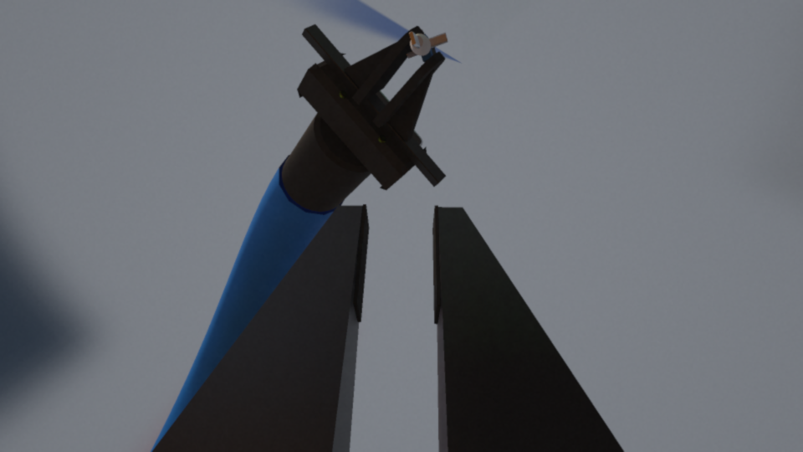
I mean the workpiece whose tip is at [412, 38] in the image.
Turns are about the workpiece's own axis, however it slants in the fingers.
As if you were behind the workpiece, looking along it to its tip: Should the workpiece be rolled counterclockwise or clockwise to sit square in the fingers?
clockwise
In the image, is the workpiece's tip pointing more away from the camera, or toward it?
toward
